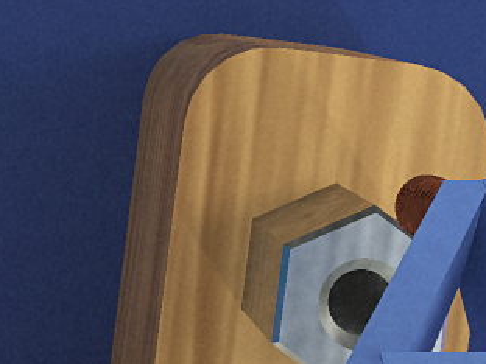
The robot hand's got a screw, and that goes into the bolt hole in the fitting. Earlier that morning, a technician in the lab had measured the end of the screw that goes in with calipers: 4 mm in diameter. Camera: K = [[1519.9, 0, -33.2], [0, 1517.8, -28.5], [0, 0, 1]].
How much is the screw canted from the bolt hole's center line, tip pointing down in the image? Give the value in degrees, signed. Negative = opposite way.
1
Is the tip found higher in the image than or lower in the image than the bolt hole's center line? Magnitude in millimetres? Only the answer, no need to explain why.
higher, 8 mm
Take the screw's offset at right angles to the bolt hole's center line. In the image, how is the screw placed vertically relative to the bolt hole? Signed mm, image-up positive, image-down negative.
+8 mm
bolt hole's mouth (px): x=364, y=305
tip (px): x=426, y=206
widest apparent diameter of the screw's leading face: 66 px
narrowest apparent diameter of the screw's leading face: 66 px
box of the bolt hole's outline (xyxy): [331, 271, 397, 338]
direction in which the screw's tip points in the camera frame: [0.00, 0.01, 1.00]
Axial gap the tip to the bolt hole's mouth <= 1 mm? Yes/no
no
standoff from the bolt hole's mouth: 10 mm
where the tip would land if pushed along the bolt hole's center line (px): x=379, y=182
